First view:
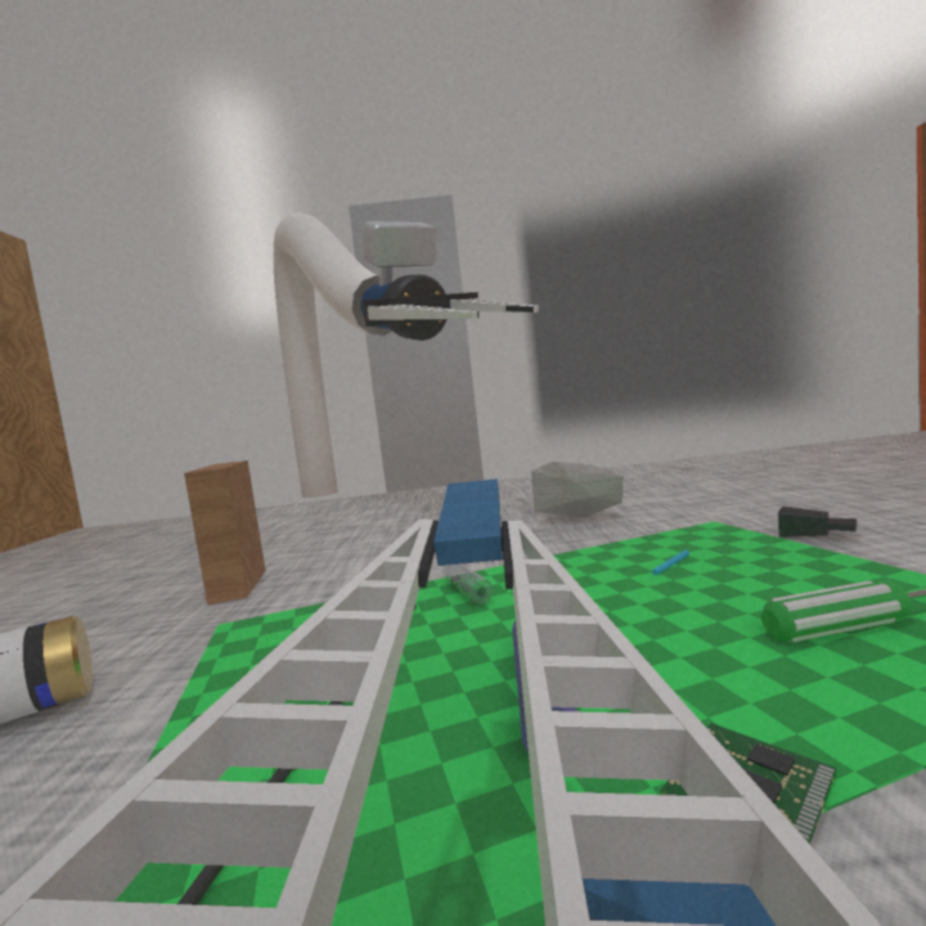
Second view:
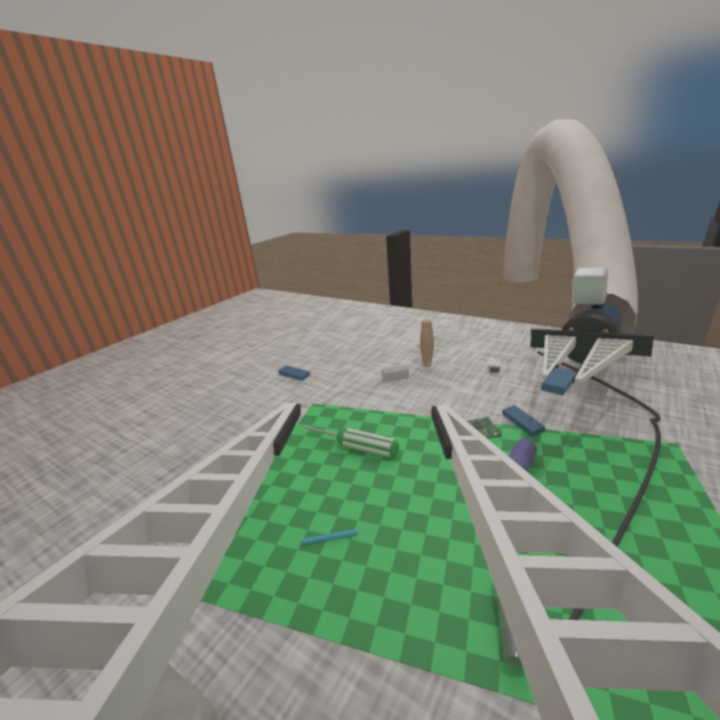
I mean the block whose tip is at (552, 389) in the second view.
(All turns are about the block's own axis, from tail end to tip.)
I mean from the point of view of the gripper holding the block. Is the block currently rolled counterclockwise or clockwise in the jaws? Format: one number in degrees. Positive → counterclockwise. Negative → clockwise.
+7
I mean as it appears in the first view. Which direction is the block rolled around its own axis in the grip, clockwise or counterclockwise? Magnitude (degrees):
7° counterclockwise
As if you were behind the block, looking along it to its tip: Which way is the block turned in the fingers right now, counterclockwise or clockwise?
counterclockwise
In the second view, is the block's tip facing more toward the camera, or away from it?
toward
